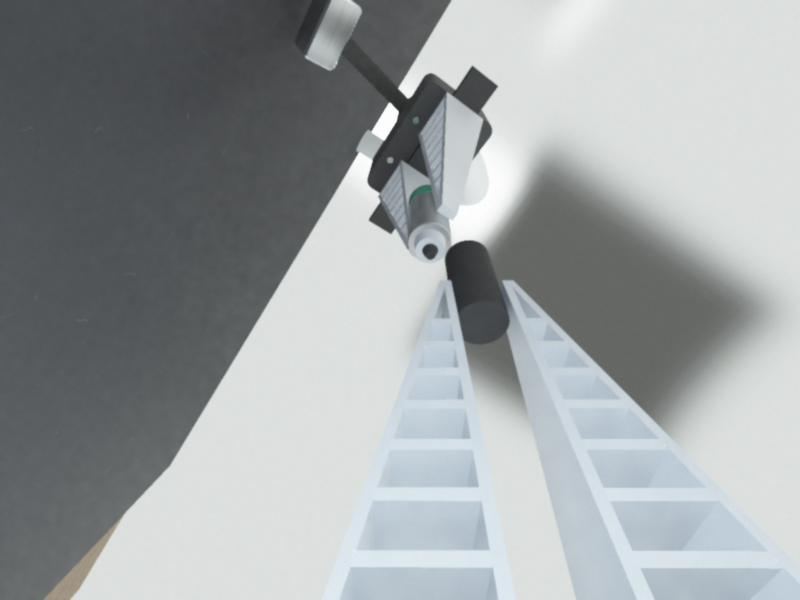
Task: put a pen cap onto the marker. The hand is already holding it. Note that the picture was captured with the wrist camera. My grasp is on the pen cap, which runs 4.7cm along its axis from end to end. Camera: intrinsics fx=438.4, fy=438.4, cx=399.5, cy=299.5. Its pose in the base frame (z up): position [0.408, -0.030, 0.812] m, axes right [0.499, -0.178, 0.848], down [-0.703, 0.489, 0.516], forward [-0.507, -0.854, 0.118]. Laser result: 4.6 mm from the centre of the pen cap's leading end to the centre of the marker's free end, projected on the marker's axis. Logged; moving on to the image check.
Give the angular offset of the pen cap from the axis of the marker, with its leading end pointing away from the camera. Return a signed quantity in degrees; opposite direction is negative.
-1
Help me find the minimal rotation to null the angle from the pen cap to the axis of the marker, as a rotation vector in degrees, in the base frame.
[-2, 0, 0]
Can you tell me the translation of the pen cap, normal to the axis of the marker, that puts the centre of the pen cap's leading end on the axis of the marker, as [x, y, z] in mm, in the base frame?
[-8.9, 2.3, -13.3]
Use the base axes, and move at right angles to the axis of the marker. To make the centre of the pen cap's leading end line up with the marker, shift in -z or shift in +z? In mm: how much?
-z, 13.3 mm
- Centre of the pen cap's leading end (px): x=466, y=259
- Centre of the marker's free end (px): x=430, y=255
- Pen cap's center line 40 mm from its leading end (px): x=479, y=312
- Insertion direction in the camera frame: [0.03, -0.57, 0.82]
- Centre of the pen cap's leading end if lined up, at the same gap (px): x=430, y=260
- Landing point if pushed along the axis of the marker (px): x=465, y=254
